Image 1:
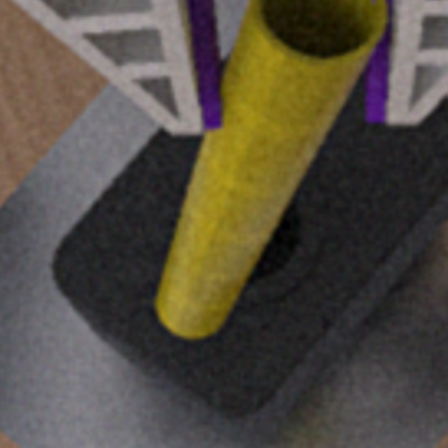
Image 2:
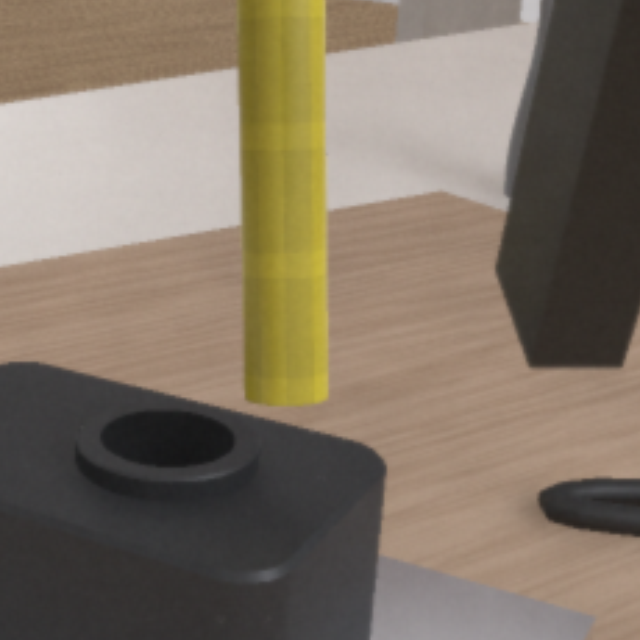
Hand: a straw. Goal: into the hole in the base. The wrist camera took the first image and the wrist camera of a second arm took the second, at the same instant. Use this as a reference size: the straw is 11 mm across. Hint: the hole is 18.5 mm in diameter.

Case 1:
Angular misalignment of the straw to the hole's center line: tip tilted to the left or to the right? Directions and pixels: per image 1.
left
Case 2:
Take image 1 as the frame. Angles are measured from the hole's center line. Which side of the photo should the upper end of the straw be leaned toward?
The left.
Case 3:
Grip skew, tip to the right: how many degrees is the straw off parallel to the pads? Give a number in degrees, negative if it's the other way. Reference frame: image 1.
-11
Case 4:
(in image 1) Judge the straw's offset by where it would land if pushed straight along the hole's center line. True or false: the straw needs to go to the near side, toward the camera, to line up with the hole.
False
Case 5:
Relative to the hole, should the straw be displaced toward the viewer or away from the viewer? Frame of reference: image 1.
Away from the viewer
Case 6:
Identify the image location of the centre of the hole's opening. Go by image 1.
(243, 227)
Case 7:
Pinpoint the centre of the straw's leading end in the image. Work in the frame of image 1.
(193, 302)
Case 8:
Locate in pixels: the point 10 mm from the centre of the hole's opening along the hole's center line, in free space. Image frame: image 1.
(239, 208)
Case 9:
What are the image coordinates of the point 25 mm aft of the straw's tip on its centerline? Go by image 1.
(212, 255)
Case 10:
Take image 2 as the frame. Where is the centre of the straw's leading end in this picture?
(286, 397)
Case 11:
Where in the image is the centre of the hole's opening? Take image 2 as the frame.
(167, 437)
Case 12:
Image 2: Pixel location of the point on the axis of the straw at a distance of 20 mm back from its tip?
(284, 245)
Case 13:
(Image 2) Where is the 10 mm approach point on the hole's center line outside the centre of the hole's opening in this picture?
(170, 369)
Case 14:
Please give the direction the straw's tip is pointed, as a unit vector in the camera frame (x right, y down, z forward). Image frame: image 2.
[0.04, 0.98, 0.17]
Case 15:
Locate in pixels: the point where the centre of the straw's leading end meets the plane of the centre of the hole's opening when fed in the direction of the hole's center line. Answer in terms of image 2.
(282, 454)
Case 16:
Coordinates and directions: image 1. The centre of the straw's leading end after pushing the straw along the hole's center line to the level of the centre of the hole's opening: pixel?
(198, 314)
